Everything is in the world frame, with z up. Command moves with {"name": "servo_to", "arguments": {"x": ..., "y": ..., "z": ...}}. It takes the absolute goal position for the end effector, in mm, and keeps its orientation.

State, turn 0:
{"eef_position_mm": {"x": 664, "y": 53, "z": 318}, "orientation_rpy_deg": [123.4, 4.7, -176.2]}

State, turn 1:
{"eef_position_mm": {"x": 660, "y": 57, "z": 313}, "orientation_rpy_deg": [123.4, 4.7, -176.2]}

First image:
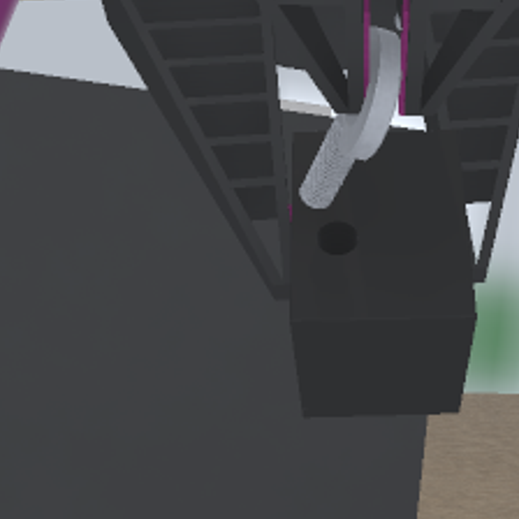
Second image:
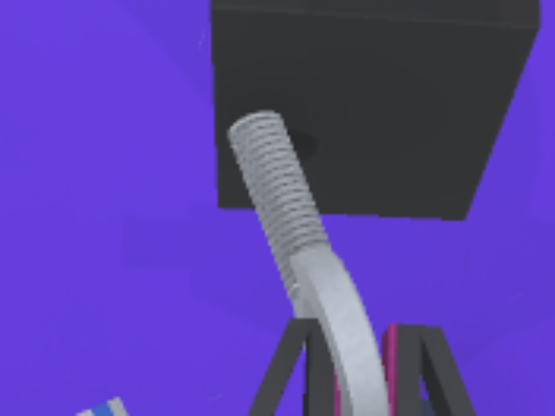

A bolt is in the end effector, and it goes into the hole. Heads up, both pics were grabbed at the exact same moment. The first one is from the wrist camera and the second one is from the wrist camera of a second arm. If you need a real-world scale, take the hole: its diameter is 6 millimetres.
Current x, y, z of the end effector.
{"x": 660, "y": 57, "z": 313}

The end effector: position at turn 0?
{"x": 664, "y": 53, "z": 318}
